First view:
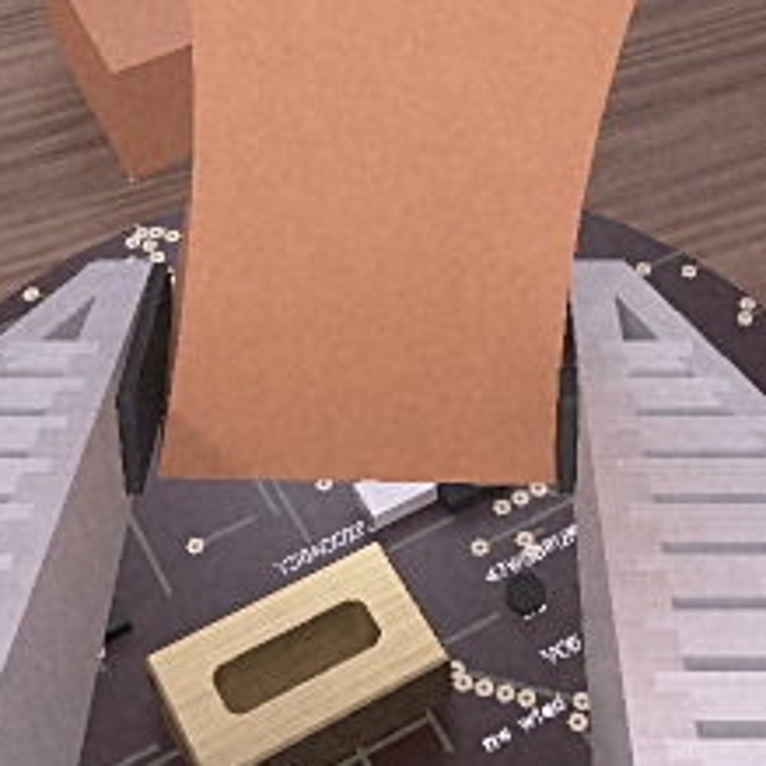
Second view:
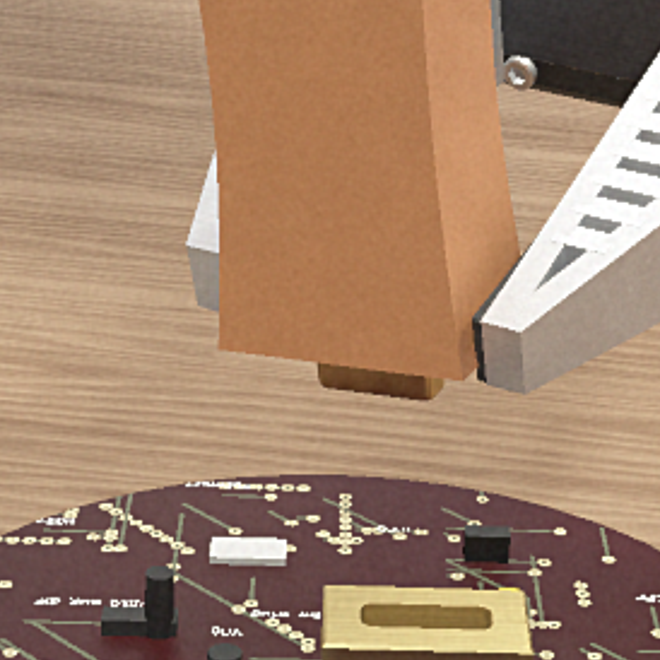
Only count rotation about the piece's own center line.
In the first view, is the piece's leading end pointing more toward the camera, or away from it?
Away
